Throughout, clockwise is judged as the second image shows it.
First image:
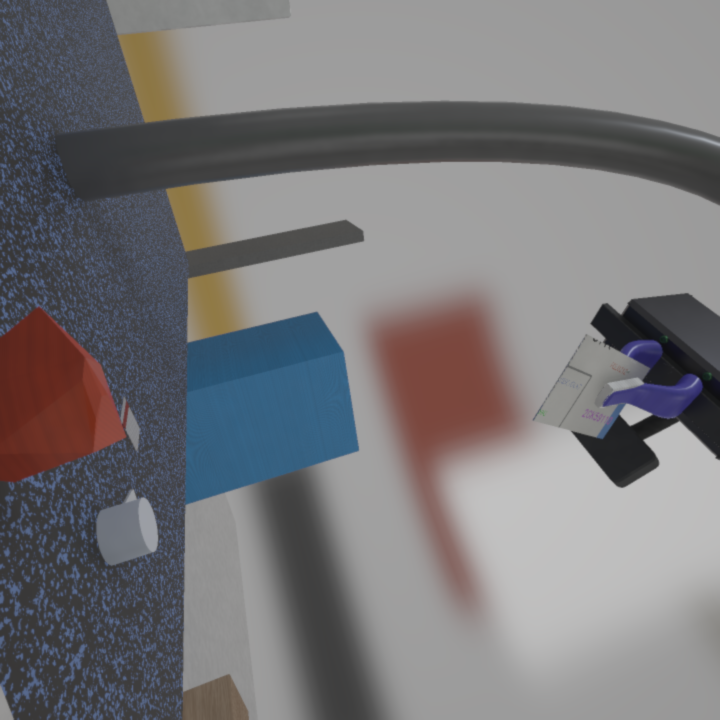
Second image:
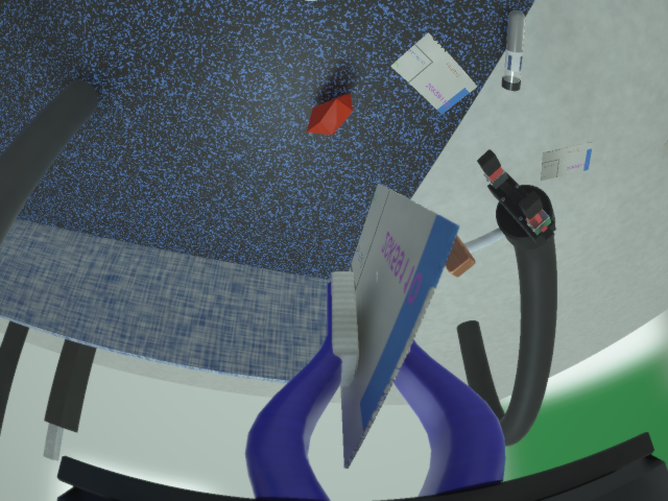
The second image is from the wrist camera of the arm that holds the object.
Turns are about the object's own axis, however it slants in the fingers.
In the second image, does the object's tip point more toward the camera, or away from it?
away
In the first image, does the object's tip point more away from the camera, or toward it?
toward
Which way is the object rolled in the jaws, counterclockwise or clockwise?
clockwise
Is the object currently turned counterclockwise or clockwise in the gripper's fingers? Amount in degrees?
17 deg clockwise
